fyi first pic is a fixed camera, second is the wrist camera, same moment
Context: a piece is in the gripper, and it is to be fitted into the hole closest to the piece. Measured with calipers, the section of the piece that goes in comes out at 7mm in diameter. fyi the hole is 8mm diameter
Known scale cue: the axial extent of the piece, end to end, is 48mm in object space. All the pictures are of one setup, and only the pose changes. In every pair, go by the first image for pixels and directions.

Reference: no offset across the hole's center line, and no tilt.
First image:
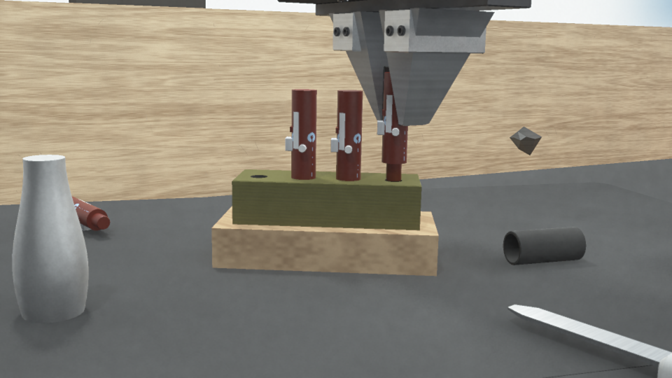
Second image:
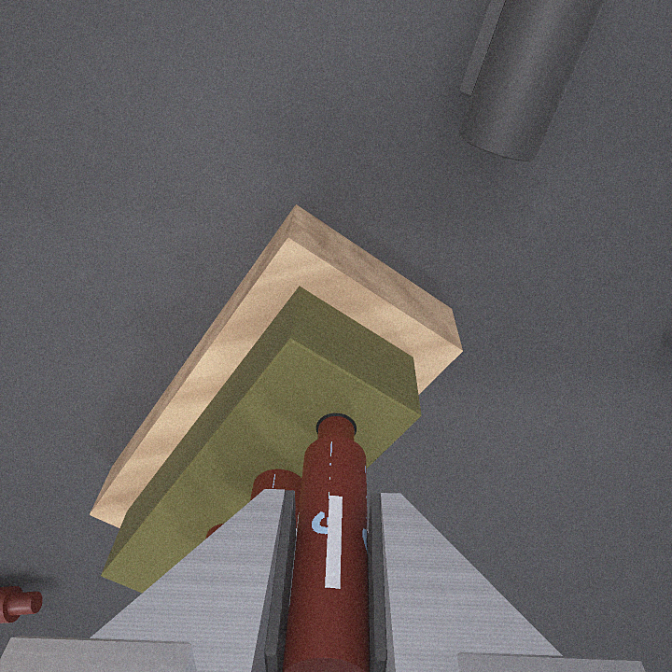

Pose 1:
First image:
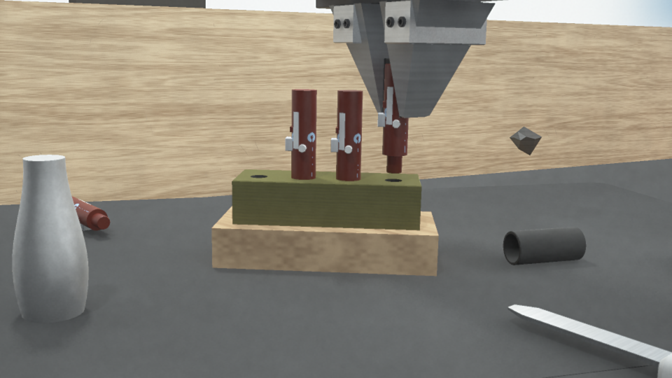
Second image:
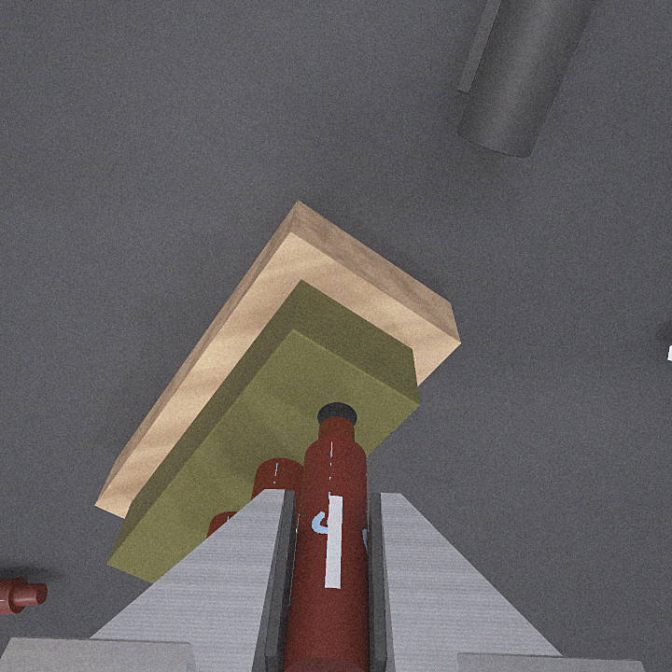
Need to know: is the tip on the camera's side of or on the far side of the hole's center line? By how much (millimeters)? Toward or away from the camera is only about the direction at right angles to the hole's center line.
0.1 mm to the far side
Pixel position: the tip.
[394, 172]
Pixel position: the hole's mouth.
[393, 180]

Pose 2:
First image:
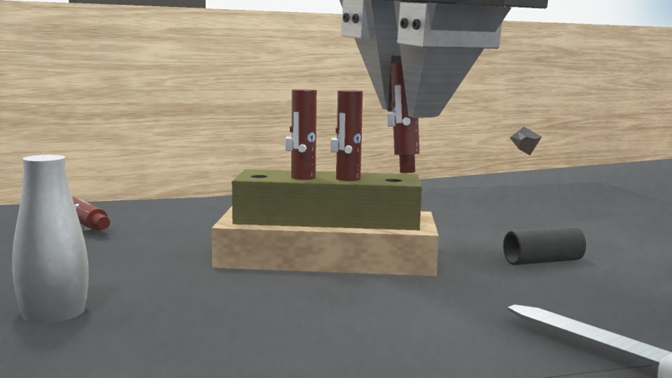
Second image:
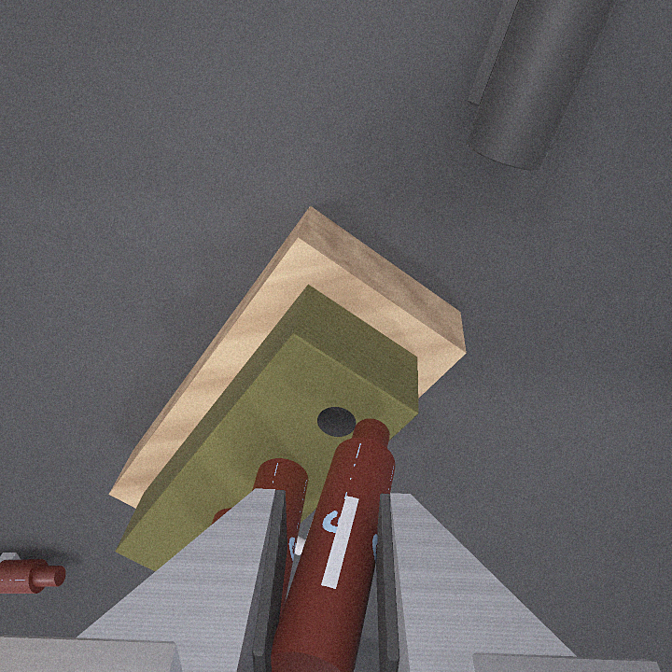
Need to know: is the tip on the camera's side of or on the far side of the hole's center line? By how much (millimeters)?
4.6 mm to the camera's side
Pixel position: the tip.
[407, 172]
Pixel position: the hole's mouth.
[393, 180]

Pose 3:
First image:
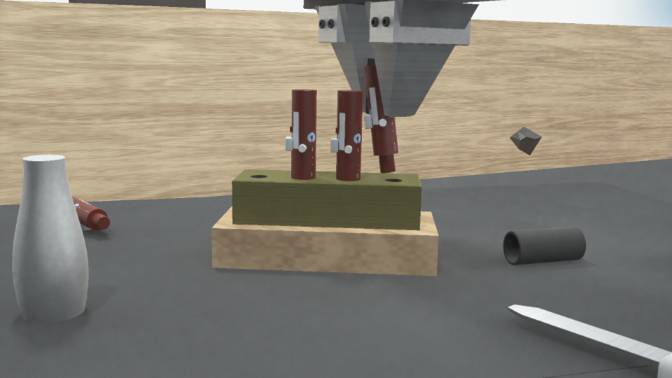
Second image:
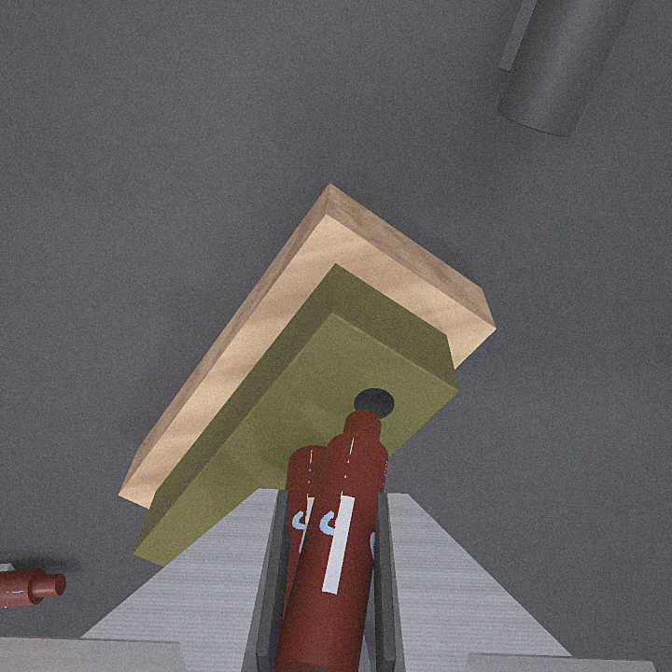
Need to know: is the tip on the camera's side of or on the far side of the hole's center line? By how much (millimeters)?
0.6 mm to the far side
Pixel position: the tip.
[388, 172]
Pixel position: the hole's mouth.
[393, 180]

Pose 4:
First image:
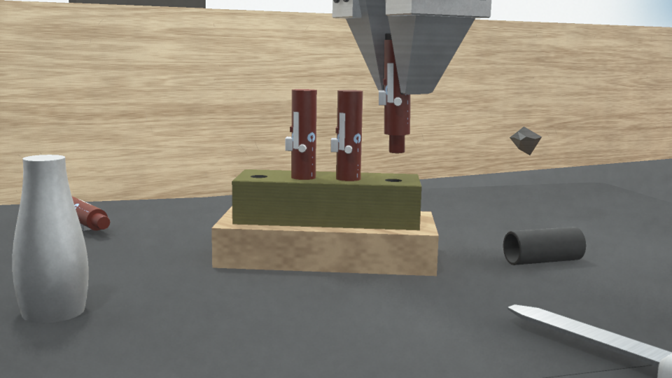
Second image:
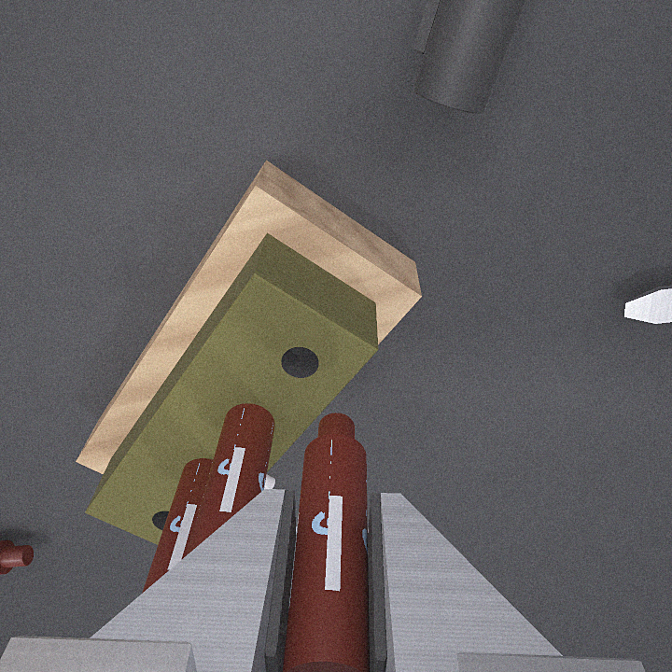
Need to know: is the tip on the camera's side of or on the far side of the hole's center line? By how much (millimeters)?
9.3 mm to the camera's side
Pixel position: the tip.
[396, 152]
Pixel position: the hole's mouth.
[393, 180]

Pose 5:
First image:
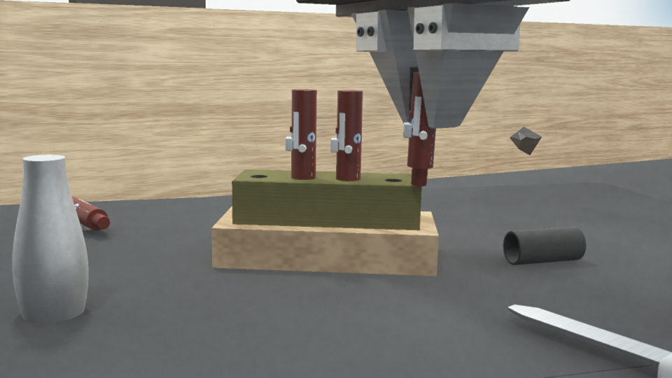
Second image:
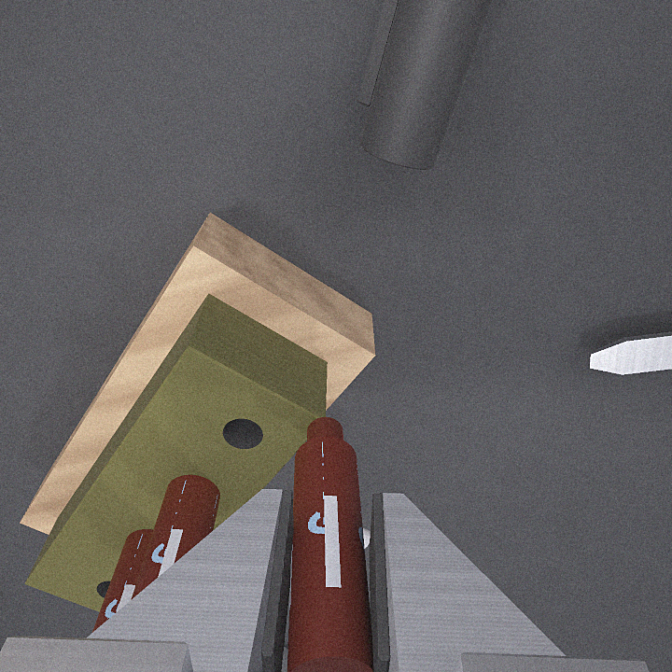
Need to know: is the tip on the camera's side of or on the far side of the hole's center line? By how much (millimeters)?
11.8 mm to the camera's side
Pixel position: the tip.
[418, 184]
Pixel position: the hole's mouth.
[393, 180]
